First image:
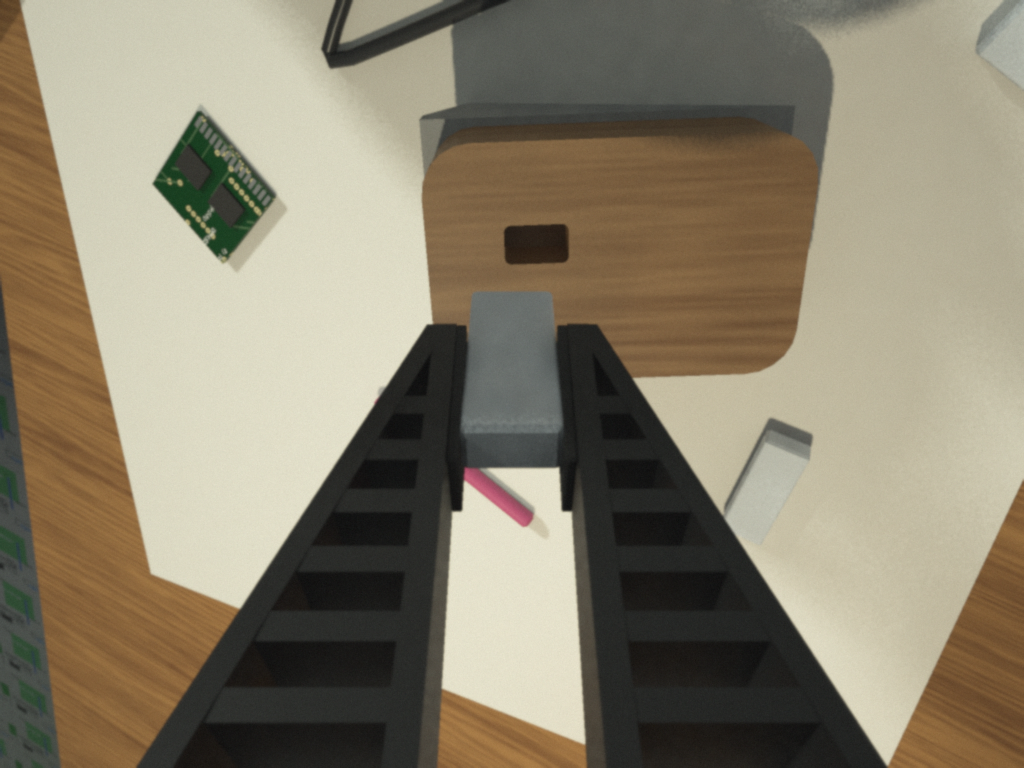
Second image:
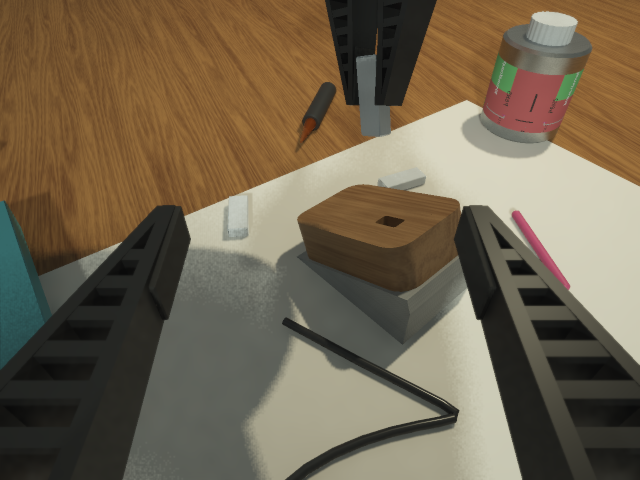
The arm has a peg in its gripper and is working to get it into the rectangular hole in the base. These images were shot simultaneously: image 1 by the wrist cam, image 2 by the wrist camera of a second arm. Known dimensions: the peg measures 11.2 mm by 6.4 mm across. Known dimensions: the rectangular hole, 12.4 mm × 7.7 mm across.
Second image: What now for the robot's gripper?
Tilt the peg's tail end 8° to the left and 7° nearer to the camera, pivoting on its tip. Twist it 2° anticlockwise, as seen from its tail end. Move the peg 1.4 mm to the left and 5.3 mm further from the camera. Then guide it straight in.
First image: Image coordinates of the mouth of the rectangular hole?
(536, 244)
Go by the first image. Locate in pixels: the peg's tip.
(511, 309)
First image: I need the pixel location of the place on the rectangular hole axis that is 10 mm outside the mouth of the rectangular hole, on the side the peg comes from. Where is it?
(538, 260)
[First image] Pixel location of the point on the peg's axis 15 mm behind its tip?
(511, 371)
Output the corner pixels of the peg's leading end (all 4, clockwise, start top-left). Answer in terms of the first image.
(476, 293), (547, 293), (546, 324), (477, 324)
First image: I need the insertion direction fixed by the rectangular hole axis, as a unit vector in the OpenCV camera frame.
[0.00, -0.45, 0.89]
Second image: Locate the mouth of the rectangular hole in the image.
(389, 221)
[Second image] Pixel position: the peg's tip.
(376, 135)
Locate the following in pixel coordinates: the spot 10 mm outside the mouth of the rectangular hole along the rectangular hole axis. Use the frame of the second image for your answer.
(385, 201)
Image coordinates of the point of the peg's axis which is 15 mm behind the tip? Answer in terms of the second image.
(373, 96)
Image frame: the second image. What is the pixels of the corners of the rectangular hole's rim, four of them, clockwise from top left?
(374, 222), (385, 215), (405, 220), (394, 227)
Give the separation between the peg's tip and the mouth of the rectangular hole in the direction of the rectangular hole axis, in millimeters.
41.3 mm
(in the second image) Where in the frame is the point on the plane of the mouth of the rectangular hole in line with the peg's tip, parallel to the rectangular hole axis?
(394, 225)
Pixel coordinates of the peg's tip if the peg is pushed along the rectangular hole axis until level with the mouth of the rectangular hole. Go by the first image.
(511, 232)
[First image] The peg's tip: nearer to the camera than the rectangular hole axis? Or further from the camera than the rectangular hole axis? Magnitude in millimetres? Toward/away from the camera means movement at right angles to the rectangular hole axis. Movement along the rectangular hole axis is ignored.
nearer, 2.8 mm
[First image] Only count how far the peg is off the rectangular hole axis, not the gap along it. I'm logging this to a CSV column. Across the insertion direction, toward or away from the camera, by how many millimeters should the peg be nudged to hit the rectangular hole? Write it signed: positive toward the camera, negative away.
-2.8
